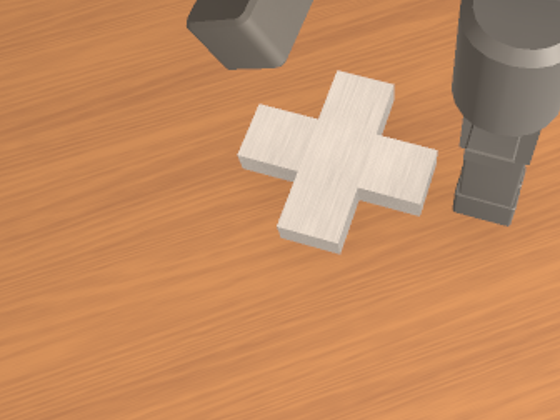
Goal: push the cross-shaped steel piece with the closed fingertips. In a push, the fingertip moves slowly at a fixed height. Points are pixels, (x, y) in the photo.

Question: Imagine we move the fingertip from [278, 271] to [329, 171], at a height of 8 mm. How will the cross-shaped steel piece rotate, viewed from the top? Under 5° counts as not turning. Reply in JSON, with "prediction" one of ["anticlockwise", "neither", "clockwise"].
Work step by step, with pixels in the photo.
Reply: In the photo, it goes mostly up.
The center of mass is at [338, 159].
The push's line passes through the center of mass.
Pushing up, through the center of mass, slides it with almost no turn.
Answer: {"prediction": "neither"}
